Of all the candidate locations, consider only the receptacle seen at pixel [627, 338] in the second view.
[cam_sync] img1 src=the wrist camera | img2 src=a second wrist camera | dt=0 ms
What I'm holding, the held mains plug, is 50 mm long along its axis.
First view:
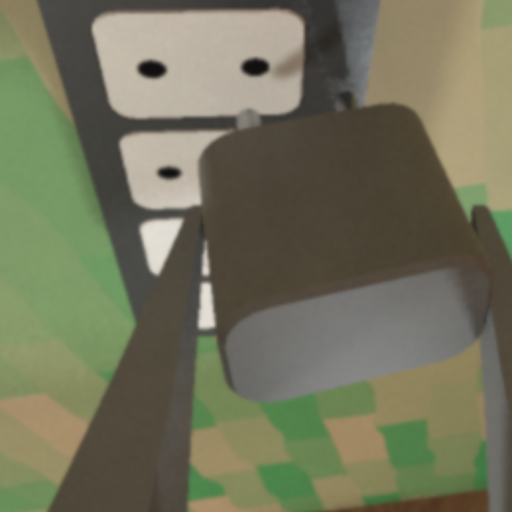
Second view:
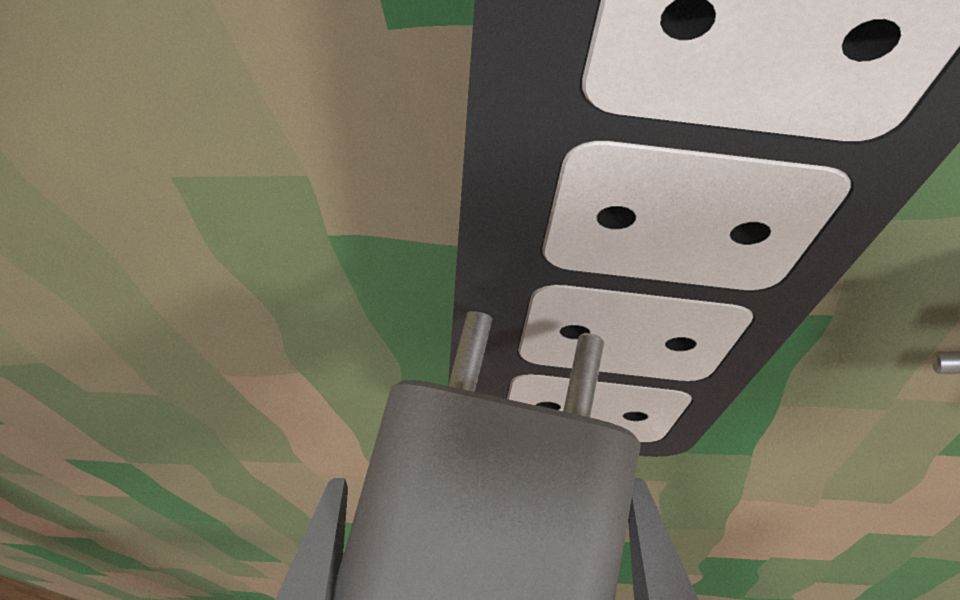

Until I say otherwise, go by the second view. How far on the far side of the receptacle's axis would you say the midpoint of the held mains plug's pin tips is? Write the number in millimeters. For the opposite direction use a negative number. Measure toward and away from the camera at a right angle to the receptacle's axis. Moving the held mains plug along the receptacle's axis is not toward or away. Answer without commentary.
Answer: -10.3

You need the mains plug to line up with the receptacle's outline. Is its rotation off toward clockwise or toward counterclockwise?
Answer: It's off toward counterclockwise.

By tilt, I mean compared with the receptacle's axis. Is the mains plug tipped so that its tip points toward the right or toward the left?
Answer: Its tip points toward the right.

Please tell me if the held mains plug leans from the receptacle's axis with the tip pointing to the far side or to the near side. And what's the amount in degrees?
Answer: 9.6° to the near side

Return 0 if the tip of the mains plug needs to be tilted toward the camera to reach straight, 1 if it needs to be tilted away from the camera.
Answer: 1

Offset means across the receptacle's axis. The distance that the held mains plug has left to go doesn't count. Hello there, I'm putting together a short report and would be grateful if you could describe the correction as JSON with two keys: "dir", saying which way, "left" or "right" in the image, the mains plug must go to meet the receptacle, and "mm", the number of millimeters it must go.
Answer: {"dir": "right", "mm": 15.8}

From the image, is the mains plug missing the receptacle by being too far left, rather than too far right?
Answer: Yes
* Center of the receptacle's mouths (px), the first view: (204, 68)
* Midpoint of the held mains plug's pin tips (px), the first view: (296, 106)
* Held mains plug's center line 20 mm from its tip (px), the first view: (317, 181)
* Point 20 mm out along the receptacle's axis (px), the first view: (200, 157)
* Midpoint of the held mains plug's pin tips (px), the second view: (535, 325)
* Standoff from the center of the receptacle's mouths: 3.7 mm
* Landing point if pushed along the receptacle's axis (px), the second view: (536, 306)
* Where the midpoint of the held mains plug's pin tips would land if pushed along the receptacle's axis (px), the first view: (295, 91)
